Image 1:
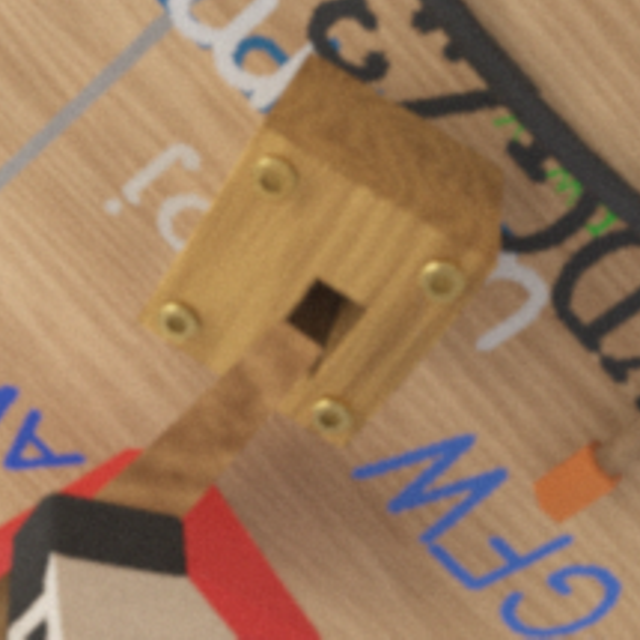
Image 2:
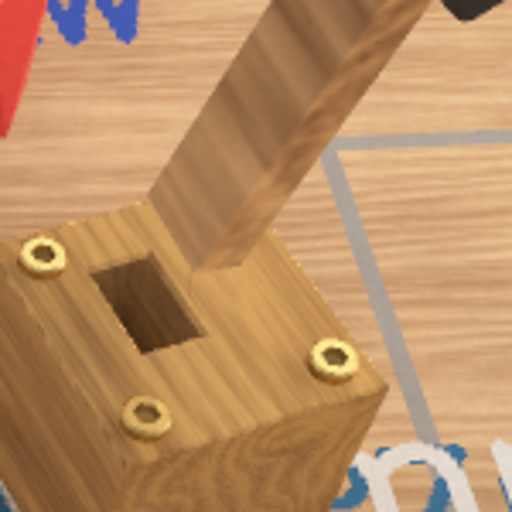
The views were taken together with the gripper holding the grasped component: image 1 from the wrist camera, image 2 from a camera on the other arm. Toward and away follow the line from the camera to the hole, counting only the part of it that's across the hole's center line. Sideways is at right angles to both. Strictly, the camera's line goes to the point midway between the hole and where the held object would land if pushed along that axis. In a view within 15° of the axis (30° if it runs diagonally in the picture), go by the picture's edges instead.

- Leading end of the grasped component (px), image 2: (193, 229)
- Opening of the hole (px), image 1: (315, 330)
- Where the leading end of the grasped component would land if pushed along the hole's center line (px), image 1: (297, 316)
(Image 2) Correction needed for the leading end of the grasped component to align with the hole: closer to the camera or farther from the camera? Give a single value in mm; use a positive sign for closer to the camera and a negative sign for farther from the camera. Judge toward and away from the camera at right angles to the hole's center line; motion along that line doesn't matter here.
1.9
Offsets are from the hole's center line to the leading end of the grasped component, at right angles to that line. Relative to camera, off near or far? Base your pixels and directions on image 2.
Far
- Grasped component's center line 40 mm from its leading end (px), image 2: (344, 7)
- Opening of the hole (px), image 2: (145, 301)
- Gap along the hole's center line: 13.5 mm
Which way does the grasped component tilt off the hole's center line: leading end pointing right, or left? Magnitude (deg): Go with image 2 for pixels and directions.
Left, 11°
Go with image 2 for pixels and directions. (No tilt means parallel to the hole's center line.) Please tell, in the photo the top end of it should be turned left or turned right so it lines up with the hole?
left
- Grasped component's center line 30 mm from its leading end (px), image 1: (178, 472)
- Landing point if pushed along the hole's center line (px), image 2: (170, 297)
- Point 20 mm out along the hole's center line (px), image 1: (282, 412)
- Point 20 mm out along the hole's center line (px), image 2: (179, 200)
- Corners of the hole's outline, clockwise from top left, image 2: (89, 270), (148, 253), (202, 333), (142, 351)
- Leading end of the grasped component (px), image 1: (274, 368)
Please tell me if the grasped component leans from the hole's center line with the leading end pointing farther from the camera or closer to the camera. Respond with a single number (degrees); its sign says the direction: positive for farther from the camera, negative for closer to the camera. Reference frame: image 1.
8
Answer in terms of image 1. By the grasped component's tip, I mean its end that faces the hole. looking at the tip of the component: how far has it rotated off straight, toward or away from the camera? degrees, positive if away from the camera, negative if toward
+8°
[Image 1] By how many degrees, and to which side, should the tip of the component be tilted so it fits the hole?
9° to the left
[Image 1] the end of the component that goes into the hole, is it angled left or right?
right
